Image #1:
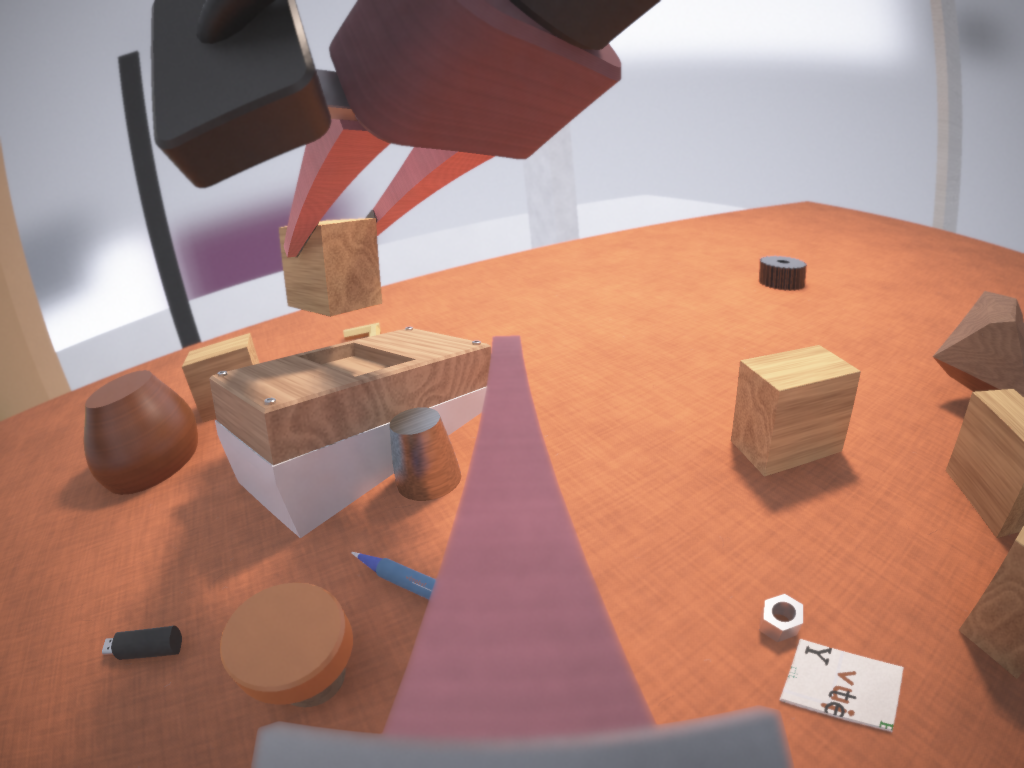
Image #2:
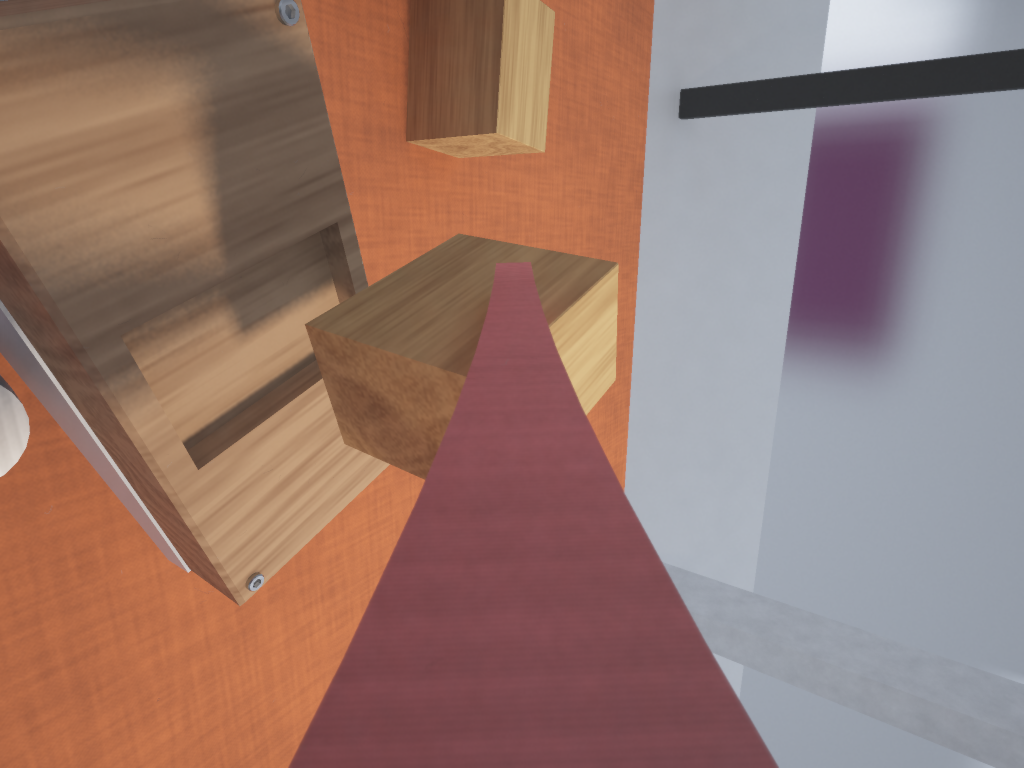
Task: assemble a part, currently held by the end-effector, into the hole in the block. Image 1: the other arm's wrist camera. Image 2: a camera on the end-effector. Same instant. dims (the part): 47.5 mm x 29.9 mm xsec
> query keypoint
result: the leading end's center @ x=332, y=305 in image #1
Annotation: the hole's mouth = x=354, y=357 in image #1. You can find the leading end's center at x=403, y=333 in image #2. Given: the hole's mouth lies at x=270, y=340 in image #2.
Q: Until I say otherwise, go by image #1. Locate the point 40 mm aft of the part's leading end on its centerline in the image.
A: x=325, y=226
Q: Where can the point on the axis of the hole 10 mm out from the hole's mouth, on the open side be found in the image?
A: x=352, y=337
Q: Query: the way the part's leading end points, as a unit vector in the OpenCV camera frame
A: [0.02, 0.93, 0.36]
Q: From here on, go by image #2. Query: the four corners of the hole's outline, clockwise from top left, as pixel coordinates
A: x=120, y=335, x=337, y=221, x=368, y=344, x=198, y=470
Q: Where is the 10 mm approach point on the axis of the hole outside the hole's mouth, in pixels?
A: x=300, y=353
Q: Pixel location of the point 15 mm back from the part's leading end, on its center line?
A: x=455, y=348
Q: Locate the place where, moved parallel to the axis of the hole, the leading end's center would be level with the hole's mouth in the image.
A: x=327, y=305
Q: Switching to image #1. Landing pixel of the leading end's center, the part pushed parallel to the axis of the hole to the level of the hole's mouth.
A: x=336, y=351
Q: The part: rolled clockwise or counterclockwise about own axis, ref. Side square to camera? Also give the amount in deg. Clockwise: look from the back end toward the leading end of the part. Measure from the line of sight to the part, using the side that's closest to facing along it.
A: counterclockwise, 28 deg
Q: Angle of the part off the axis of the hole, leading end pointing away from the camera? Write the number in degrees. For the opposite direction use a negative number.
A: 2
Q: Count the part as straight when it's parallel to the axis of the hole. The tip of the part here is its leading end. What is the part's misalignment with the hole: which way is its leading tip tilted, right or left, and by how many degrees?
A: Right, 3 degrees
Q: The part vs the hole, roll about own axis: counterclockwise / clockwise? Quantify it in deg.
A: clockwise, 2 deg
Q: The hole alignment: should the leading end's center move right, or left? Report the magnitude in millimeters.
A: right, 9.1 mm
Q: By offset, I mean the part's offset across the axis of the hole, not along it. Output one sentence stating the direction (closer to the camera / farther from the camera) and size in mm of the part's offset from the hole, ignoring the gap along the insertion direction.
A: The part is 14.9 mm farther from the camera.
